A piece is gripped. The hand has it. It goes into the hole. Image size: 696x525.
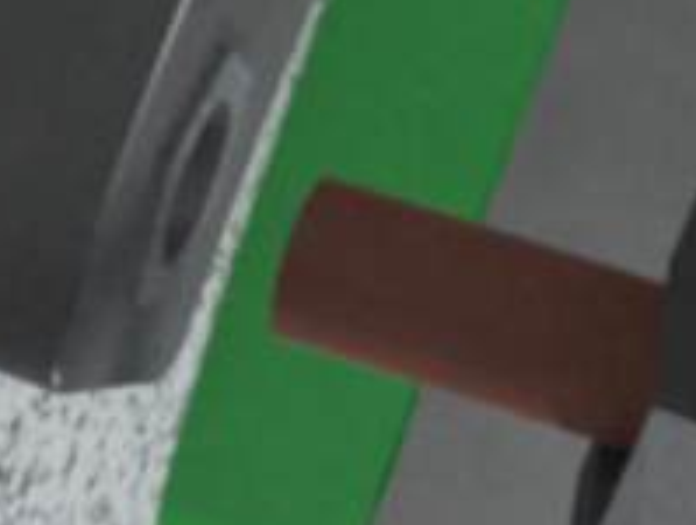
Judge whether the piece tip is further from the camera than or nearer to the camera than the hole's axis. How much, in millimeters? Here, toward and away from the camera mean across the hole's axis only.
nearer, 4.9 mm
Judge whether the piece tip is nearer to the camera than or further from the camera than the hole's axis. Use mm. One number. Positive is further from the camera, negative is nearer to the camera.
-4.9
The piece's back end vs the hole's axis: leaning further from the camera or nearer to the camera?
nearer
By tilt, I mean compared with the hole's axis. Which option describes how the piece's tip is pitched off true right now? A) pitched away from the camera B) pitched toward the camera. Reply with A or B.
A
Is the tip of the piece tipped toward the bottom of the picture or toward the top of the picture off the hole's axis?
down
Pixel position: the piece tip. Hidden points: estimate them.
(302, 256)
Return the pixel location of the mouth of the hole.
(197, 182)
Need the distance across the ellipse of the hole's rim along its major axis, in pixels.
176 px
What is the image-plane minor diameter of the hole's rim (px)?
33 px
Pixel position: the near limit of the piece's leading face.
(284, 251)
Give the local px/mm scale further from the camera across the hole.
1.8
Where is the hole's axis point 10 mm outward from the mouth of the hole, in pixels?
(284, 213)
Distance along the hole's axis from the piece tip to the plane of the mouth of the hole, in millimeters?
13.9 mm
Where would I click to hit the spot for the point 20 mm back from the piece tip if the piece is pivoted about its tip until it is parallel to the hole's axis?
(486, 323)
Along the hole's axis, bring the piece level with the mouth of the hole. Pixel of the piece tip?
(177, 211)
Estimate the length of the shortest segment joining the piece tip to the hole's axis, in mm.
6.0 mm
